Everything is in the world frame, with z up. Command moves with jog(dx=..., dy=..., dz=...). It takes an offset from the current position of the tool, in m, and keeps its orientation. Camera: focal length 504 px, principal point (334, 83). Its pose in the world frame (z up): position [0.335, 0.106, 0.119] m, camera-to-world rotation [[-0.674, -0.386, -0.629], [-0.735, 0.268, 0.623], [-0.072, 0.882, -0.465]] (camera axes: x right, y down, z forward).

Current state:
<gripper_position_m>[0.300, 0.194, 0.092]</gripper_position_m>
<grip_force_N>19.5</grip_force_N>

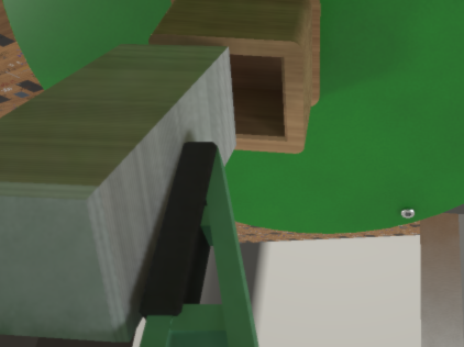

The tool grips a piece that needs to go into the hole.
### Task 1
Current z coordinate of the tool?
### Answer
0.092
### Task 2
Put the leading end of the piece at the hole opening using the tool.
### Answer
jog(dx=-0.010, dy=-0.005, dz=-0.002)
